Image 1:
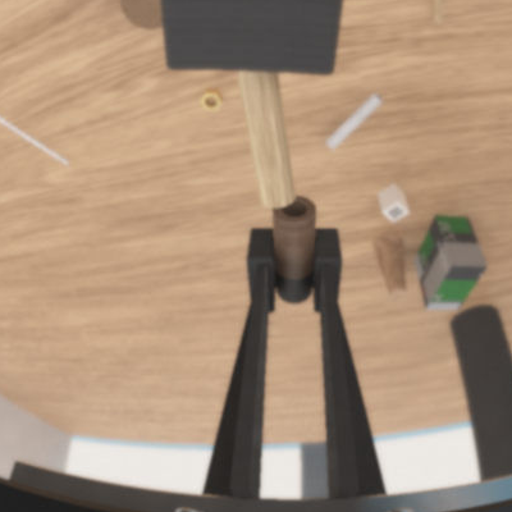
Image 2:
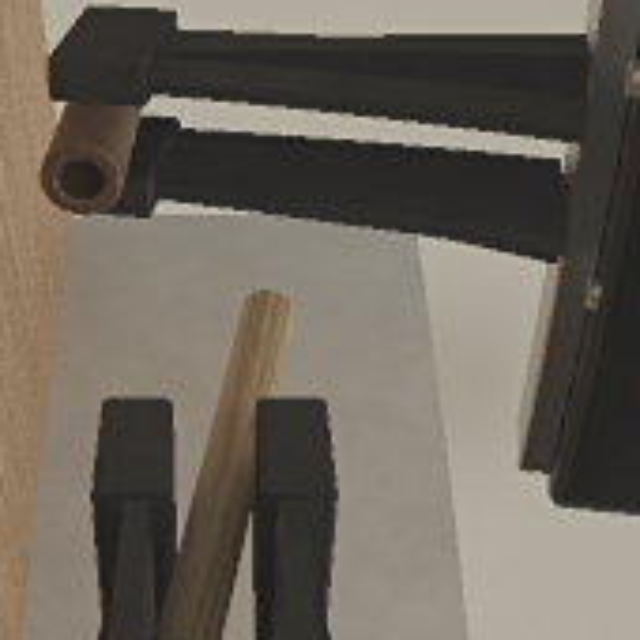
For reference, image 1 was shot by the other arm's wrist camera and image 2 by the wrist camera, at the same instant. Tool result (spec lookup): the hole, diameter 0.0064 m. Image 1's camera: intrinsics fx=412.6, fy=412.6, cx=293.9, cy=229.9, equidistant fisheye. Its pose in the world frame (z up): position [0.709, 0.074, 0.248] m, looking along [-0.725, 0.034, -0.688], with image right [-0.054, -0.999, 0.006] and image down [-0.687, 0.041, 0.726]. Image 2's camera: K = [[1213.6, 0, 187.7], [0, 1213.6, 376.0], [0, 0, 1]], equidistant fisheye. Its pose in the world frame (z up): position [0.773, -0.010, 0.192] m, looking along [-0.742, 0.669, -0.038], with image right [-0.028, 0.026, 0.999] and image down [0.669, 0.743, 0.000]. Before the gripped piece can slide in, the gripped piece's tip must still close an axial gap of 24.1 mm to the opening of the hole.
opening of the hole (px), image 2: [80, 181]
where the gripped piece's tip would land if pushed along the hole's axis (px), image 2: [274, 204]

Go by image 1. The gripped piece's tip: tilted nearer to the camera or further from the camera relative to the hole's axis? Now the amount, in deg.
nearer, 7°

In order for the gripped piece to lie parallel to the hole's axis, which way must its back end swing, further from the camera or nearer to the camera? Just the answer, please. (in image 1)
nearer

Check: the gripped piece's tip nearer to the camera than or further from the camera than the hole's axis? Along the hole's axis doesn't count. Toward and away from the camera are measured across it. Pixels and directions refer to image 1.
nearer

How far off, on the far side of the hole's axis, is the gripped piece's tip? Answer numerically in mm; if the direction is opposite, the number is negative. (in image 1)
-25.9
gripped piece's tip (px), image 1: [277, 198]

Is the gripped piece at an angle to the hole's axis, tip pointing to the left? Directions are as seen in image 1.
no
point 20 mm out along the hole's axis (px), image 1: [294, 140]
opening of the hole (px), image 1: [294, 207]
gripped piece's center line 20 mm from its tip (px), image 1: [259, 83]
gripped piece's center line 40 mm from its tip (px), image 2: [200, 590]
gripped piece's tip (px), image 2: [268, 309]
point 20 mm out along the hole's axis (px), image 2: [53, 263]
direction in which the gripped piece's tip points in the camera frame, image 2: [0.21, -0.71, 0.68]
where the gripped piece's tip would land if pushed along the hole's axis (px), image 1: [281, 288]
